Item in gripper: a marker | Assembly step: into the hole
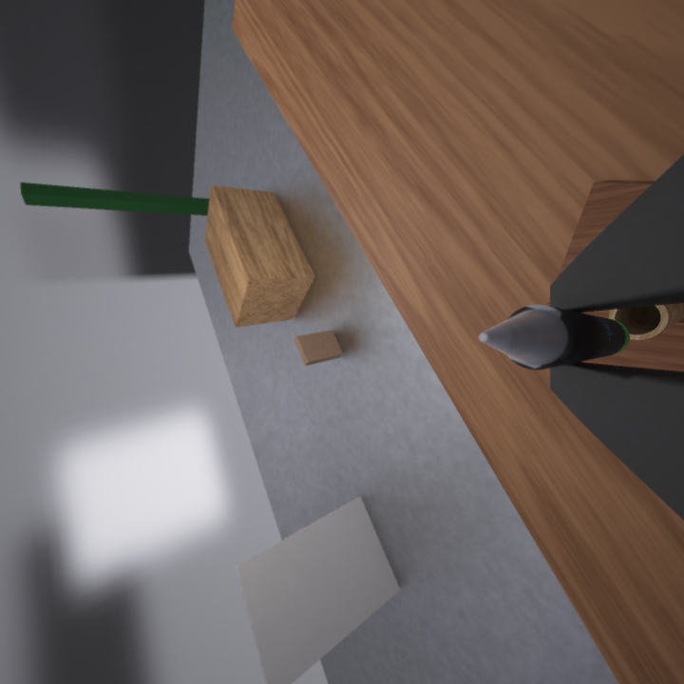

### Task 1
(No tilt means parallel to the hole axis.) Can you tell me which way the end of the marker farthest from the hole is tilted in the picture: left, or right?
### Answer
Right
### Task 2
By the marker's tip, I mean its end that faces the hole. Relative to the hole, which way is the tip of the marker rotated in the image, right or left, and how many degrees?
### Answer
Left, 4.7 degrees
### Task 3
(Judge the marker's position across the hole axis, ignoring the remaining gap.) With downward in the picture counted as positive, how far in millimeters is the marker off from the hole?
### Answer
+1.2 mm
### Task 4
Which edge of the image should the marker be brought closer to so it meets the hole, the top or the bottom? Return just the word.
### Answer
top
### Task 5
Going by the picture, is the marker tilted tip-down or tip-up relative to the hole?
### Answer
tip-down
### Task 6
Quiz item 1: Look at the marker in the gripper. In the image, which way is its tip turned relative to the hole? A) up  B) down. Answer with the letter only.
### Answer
B
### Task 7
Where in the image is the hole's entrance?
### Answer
x=636, y=317
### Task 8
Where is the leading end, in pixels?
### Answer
x=605, y=337
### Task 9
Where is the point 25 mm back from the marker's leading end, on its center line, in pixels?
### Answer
x=590, y=337
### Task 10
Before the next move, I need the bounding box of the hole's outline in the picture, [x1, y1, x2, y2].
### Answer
[614, 300, 660, 334]
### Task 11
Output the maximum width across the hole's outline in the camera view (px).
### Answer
46
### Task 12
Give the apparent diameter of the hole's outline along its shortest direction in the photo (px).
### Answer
34
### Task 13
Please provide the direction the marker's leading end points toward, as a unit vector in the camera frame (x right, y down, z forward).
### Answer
[0.74, 0.00, 0.67]
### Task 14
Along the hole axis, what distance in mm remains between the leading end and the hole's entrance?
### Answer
Can't tell exactly when looking along the axis: probably 31 to 51 mm. A side view would settle it.
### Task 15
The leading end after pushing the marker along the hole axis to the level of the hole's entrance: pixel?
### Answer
x=640, y=321
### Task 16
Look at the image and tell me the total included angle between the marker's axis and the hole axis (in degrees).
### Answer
11.3
